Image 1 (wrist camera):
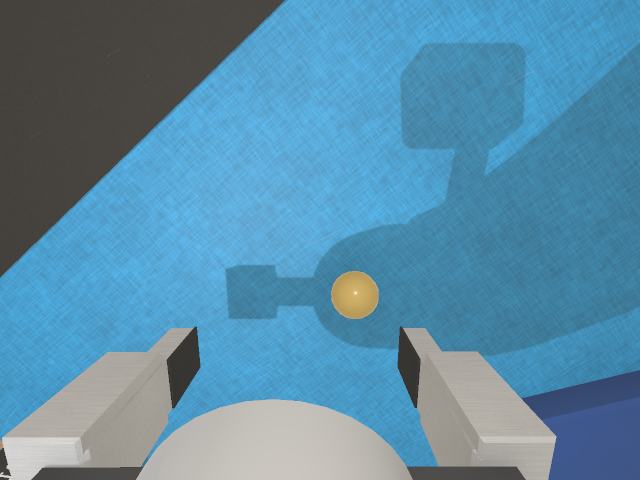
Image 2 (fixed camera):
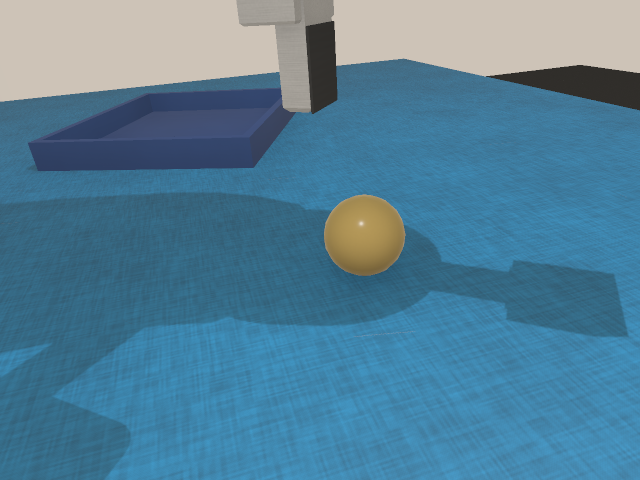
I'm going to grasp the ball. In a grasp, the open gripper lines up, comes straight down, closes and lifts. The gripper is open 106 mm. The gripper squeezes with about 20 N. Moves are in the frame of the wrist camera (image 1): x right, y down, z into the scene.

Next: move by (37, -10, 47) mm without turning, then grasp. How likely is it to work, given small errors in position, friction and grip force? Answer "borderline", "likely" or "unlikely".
likely

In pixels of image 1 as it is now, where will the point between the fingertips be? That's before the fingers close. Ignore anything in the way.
(357, 307)

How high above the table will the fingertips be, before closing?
16 mm

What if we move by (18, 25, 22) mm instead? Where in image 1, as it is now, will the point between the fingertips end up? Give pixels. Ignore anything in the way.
(331, 374)
